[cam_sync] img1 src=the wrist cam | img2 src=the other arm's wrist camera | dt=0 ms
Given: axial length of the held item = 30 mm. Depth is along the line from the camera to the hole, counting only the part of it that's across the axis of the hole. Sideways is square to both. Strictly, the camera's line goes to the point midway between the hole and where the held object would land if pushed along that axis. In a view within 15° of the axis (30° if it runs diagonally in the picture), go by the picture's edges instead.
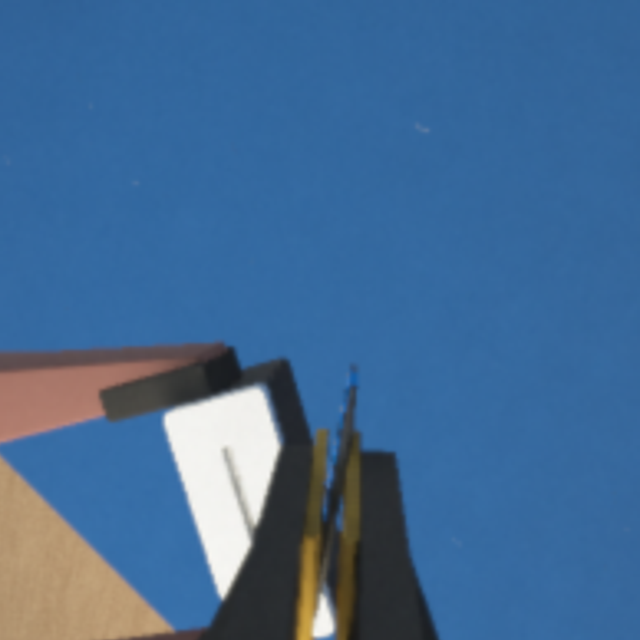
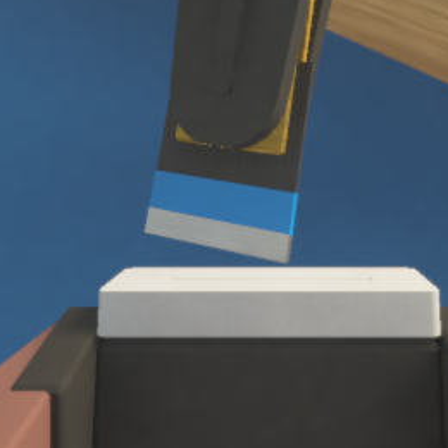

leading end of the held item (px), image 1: (338, 446)
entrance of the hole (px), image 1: (249, 525)
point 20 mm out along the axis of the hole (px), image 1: (227, 567)
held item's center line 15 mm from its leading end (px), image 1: (335, 484)
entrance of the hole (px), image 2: (269, 278)
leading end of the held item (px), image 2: (212, 246)
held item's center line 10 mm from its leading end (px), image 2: (223, 181)
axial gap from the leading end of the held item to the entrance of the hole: 2 mm
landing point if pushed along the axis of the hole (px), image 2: (212, 258)
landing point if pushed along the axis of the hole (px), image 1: (339, 443)
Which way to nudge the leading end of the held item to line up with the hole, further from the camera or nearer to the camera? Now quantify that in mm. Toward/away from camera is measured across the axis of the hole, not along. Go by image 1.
further, 18 mm
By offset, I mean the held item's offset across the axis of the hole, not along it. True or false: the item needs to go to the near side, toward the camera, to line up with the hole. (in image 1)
False
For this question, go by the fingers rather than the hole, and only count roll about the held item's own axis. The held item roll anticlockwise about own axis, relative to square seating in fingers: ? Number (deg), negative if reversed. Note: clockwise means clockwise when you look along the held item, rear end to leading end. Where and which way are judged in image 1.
-6.6
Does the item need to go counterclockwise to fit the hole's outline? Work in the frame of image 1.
Yes
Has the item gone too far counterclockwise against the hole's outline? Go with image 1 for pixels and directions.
No
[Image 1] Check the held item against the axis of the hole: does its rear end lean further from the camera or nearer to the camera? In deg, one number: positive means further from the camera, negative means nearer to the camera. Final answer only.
+5.4
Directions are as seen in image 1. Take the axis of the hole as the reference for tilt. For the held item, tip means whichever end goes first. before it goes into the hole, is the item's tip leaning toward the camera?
yes
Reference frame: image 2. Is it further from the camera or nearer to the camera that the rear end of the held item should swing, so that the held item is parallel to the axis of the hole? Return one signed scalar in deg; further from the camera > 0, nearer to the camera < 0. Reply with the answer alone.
-0.8
